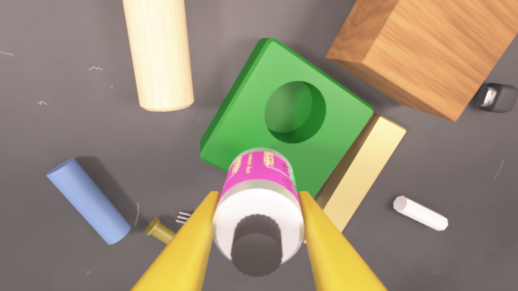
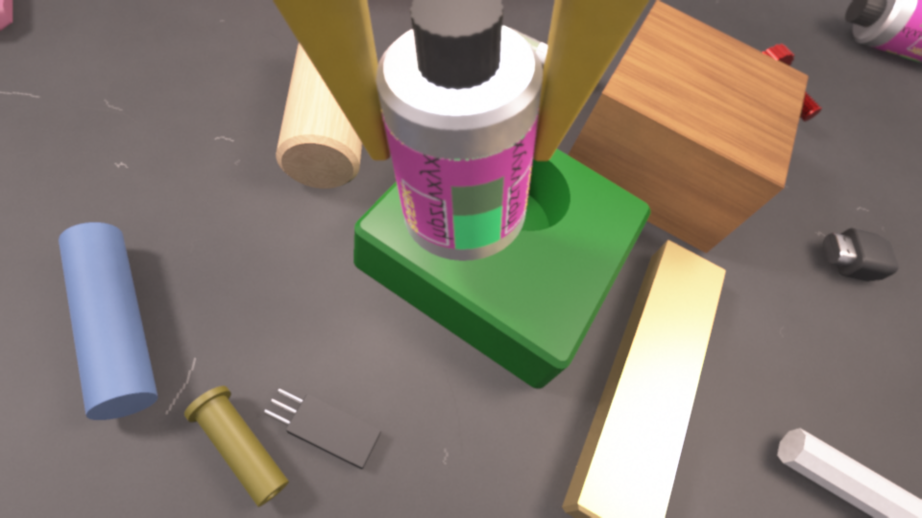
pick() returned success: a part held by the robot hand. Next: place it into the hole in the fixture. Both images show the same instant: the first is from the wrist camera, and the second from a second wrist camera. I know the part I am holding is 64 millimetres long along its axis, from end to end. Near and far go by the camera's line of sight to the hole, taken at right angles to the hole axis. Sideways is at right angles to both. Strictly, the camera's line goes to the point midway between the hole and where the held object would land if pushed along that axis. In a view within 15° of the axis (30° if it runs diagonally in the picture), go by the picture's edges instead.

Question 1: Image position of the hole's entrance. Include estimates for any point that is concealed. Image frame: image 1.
(295, 113)
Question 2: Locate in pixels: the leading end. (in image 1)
(260, 177)
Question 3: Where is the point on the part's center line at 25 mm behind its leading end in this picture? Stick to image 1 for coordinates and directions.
(259, 199)
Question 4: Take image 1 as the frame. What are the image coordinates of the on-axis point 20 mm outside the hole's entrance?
(307, 122)
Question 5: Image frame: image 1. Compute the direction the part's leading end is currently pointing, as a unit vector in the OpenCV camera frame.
[0.03, -0.31, 0.95]
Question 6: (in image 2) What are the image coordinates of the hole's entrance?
(520, 187)
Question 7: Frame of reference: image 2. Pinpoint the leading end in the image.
(464, 213)
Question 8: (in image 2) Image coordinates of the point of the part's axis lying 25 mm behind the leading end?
(462, 153)
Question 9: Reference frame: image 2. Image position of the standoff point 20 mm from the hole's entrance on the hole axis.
(538, 150)
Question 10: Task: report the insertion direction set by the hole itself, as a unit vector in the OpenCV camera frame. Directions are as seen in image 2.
[-0.19, 0.49, 0.85]
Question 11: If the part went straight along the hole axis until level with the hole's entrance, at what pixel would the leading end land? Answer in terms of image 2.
(451, 249)
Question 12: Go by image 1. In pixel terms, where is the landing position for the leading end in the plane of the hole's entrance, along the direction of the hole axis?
(254, 162)
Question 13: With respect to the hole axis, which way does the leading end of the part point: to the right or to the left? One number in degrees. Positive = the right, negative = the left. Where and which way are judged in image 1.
13
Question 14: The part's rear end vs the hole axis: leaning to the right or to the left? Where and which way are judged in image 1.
left
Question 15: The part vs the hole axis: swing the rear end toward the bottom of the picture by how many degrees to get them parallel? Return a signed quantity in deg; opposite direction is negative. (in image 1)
2
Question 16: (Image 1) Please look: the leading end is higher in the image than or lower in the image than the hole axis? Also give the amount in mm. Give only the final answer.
29.1 mm lower
